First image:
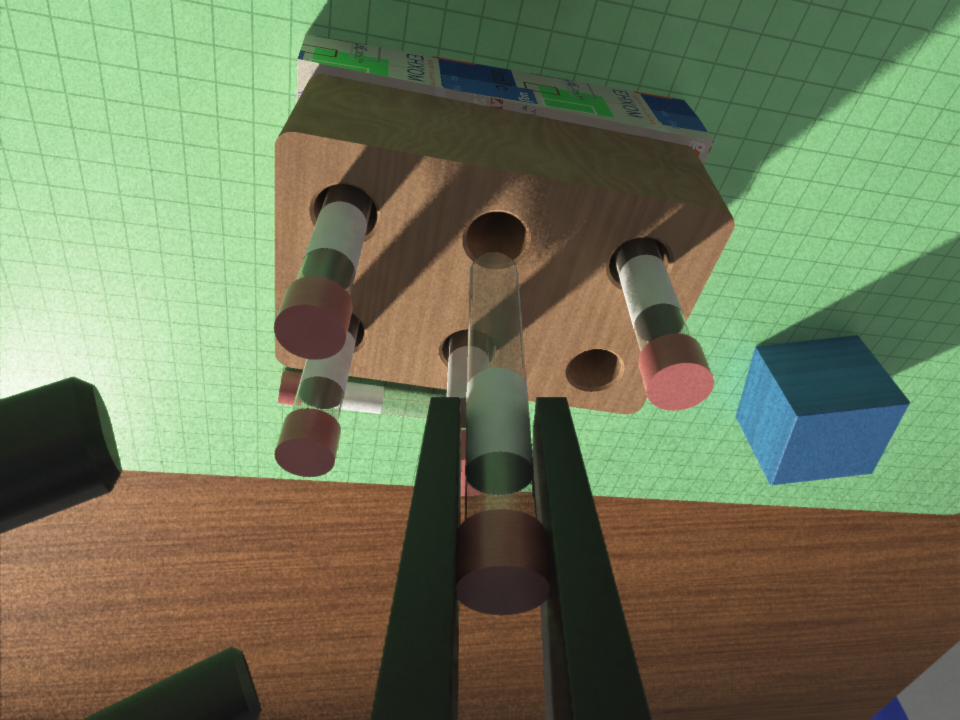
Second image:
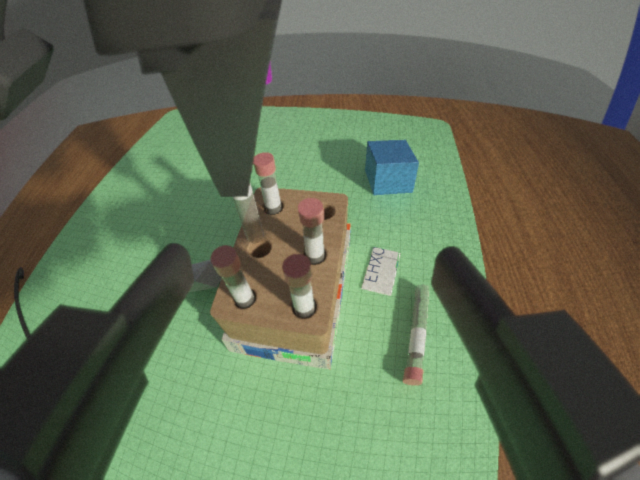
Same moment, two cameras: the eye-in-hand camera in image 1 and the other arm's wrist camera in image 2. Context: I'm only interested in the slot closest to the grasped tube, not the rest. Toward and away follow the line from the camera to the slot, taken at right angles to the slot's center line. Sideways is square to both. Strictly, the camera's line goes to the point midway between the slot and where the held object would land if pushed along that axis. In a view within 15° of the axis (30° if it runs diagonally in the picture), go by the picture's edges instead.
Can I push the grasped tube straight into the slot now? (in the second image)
Yes. It's lined up and straight, so slide it straight in.
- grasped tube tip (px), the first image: (493, 270)
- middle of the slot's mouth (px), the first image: (496, 240)
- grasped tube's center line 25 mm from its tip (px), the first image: (495, 346)
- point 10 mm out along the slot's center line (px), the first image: (497, 265)
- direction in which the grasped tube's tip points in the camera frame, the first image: [0.00, -0.66, 0.75]
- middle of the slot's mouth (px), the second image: (259, 247)
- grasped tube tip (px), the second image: (255, 236)
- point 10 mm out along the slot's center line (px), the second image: (256, 237)
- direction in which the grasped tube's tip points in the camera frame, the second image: [0.05, 0.60, 0.80]
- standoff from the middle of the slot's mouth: 12.2 mm
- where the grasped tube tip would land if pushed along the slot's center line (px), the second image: (259, 248)
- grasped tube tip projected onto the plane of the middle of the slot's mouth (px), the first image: (492, 240)
